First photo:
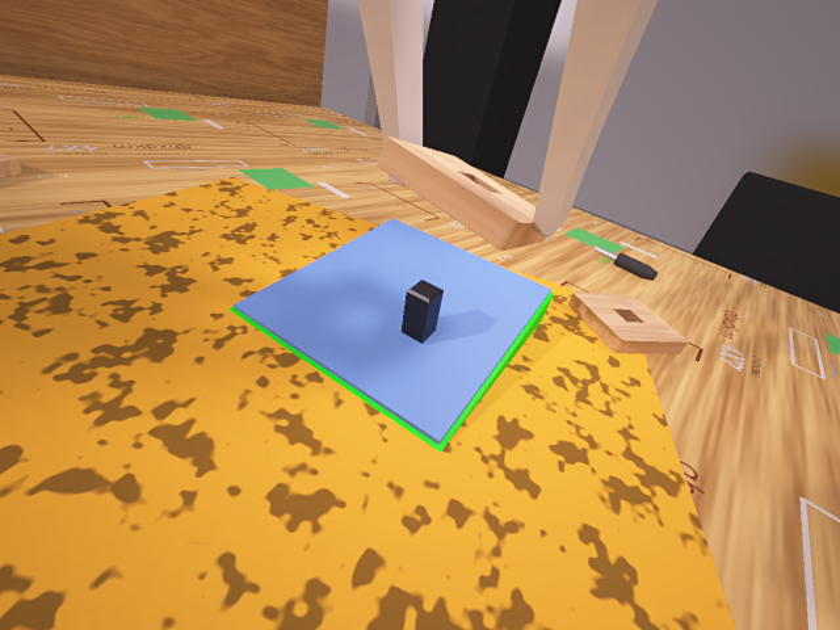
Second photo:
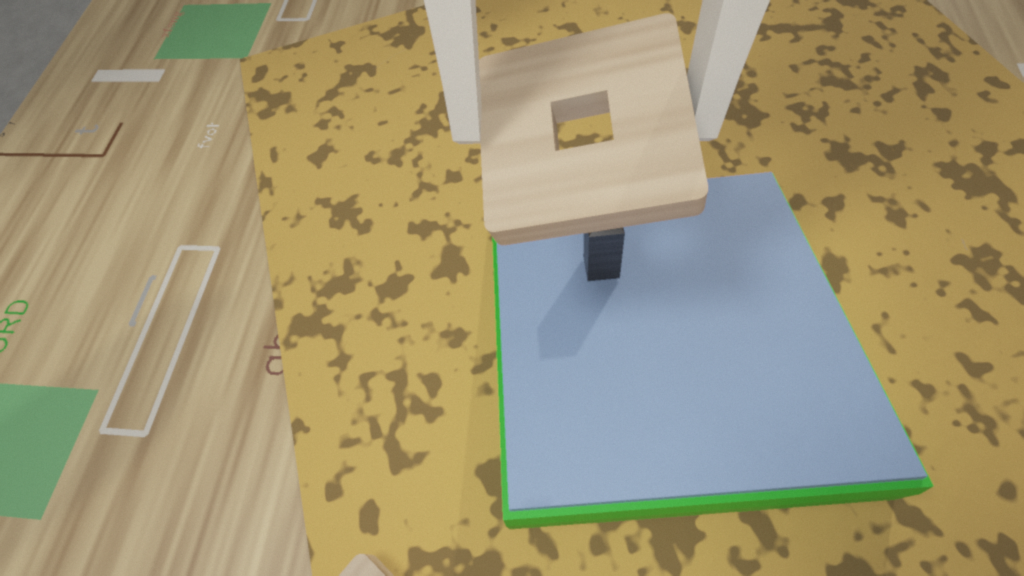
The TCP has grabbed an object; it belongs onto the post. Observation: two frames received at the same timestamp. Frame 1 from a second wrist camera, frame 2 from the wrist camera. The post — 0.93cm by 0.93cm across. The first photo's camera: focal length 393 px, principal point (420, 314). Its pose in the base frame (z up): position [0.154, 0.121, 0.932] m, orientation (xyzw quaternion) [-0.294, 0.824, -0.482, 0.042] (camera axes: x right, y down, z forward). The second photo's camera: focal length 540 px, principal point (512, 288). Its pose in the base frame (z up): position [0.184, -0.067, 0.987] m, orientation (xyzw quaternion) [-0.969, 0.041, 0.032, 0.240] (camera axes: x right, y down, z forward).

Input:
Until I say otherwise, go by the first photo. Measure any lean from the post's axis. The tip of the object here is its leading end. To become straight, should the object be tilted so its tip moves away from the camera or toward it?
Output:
It should be tilted so its tip moves away from the camera.
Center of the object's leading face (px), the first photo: (467, 206)
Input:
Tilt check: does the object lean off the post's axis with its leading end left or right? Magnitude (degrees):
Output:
Left, 18°
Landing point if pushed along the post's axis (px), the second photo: (583, 237)
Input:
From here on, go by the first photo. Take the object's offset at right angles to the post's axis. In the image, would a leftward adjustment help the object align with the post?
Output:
Yes
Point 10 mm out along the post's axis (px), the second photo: (606, 191)
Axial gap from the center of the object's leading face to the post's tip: 30.4 mm
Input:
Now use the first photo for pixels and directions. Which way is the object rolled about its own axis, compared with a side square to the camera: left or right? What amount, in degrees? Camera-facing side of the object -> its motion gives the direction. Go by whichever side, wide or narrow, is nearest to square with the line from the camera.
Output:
Left, 21°
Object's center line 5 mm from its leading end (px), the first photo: (476, 191)
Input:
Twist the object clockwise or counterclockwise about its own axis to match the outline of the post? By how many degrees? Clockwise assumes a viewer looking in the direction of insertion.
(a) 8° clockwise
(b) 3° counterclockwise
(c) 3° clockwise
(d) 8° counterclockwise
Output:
b
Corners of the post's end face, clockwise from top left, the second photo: (587, 211), (616, 208), (621, 229), (591, 231)
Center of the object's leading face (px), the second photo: (586, 141)
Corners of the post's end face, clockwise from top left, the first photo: (410, 289), (422, 279), (441, 288), (429, 299)
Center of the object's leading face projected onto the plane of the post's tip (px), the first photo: (449, 289)
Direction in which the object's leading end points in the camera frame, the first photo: [-0.44, 0.77, 0.46]
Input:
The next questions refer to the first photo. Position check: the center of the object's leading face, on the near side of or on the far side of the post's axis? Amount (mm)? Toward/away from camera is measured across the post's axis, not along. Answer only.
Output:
Far side, 2.4 mm
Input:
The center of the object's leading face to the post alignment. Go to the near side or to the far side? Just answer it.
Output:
Near side
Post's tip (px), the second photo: (604, 219)
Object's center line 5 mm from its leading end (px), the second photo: (582, 127)
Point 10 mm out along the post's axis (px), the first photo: (429, 264)
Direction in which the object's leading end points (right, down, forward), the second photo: [0.25, 0.29, 0.92]
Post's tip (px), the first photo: (425, 288)
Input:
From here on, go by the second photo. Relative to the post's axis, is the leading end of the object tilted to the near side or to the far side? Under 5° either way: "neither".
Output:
Far side
